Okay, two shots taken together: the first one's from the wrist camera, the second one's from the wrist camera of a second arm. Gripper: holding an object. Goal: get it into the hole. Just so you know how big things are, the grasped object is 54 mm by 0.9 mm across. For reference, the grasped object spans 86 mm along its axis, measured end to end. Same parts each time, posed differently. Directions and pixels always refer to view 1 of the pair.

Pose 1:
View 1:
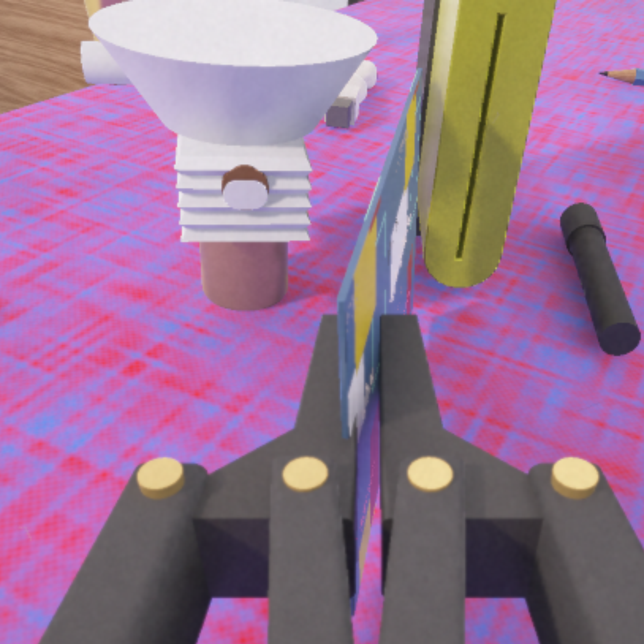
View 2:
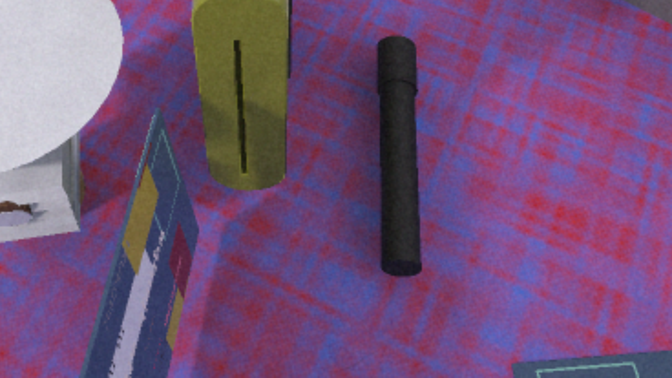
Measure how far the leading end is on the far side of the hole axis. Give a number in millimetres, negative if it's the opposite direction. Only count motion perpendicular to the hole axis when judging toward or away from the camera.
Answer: 3.2

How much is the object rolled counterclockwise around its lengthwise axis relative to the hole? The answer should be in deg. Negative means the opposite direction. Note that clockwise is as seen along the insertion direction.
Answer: 5

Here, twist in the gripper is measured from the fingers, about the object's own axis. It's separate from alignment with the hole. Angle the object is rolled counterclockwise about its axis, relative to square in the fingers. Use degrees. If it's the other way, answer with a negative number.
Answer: 0
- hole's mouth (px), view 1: (478, 150)
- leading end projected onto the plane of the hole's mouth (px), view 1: (413, 180)

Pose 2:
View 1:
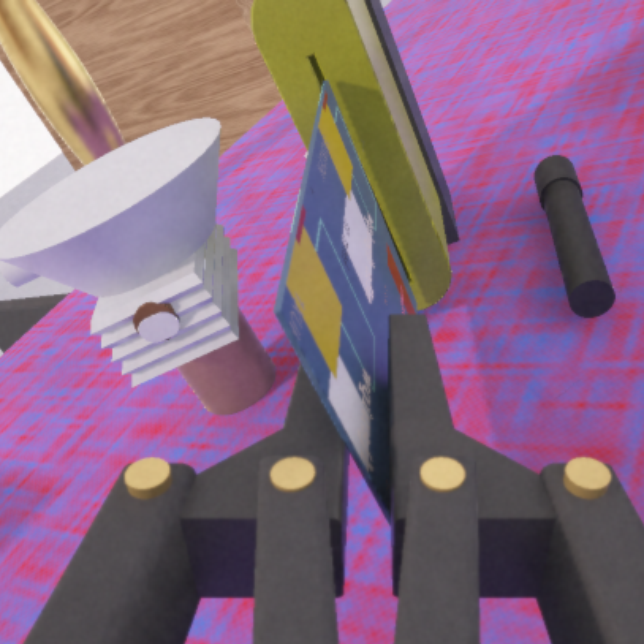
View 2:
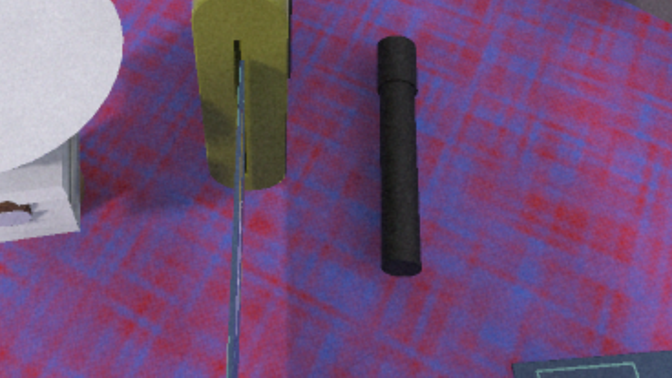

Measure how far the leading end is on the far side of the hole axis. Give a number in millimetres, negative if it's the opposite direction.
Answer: 4.0

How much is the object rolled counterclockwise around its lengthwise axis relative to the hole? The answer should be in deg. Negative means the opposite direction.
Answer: -2

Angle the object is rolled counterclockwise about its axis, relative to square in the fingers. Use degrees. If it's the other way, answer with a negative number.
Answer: 21
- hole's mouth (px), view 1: (365, 181)
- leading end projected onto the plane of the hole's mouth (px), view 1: (374, 199)

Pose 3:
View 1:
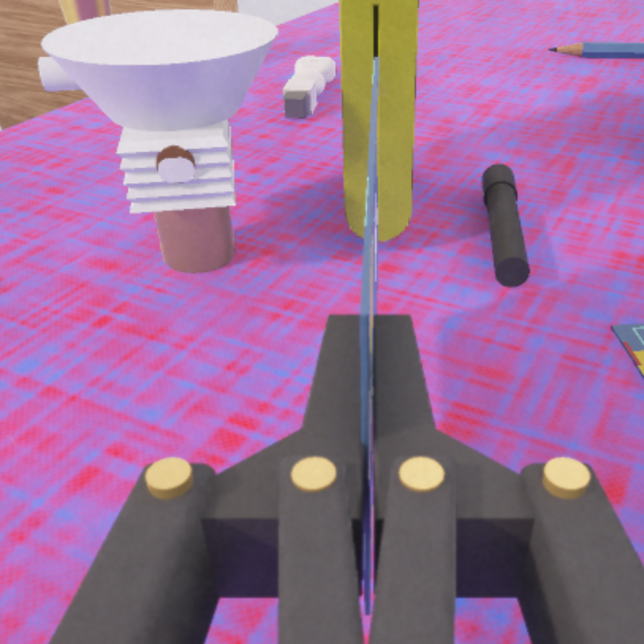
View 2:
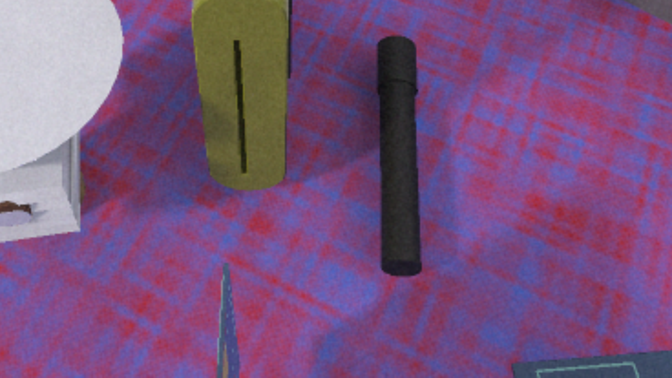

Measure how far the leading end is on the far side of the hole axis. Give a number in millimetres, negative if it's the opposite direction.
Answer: 0.1

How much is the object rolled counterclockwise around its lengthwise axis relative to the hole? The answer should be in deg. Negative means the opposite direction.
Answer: 0

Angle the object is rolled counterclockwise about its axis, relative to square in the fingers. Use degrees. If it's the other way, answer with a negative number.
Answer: 0
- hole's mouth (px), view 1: (375, 120)
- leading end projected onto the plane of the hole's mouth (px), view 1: (375, 120)
